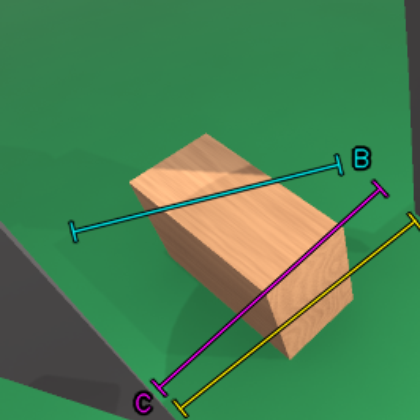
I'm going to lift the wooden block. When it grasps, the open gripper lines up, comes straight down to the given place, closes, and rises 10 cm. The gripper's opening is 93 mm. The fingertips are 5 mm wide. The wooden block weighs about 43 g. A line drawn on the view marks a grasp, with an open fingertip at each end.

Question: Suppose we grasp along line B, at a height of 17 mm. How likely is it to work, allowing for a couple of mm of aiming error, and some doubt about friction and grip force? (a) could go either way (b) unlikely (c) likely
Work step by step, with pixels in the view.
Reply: Open fingertips: (73, 231) and (339, 164)
Way in: clear.
The fingers overlap it by 22 mm from their tips.
They meet a corner or a slope.
That's too steep for friction to hold.
Answer: b
